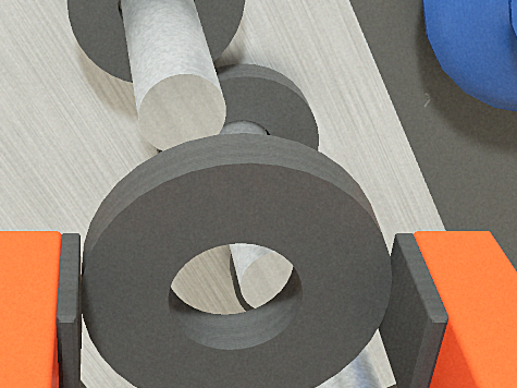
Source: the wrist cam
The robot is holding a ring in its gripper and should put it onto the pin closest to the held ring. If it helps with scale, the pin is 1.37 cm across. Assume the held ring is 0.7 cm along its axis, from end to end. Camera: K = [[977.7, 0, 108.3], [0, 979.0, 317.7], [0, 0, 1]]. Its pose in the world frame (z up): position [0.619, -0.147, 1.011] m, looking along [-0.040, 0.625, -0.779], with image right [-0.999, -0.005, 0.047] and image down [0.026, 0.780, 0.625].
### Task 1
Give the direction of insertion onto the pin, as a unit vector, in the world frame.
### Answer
[0.00, 0.00, -1.00]

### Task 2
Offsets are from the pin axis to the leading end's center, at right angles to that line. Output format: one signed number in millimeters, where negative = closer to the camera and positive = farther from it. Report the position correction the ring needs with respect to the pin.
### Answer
3.7

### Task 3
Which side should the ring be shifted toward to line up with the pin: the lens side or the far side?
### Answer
the far side

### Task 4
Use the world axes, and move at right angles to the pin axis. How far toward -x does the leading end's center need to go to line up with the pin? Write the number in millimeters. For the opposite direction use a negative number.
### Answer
-0.5

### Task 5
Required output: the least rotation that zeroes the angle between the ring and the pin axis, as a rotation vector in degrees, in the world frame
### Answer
[0, -3, 0]

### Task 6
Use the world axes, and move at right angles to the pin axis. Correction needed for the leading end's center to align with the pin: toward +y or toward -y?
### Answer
+y

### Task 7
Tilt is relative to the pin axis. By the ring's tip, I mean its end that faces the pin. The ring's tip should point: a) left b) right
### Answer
a

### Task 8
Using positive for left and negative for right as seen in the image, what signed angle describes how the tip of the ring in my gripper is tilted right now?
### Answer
-3°

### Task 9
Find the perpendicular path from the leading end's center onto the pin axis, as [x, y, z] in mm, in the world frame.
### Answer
[0.5, 4.0, 0.0]

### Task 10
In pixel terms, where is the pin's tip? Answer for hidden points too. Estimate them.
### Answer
(182, 115)

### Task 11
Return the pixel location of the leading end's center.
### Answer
(229, 264)

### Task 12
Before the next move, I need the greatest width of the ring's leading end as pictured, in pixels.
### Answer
298

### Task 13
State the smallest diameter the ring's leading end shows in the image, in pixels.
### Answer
238

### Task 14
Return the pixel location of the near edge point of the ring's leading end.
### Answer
(199, 136)

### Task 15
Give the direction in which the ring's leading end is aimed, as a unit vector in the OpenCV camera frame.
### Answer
[0.00, -0.63, 0.78]

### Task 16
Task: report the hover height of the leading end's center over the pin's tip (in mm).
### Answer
45.6

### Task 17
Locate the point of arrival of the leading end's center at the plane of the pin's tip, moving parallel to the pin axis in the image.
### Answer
(186, 91)
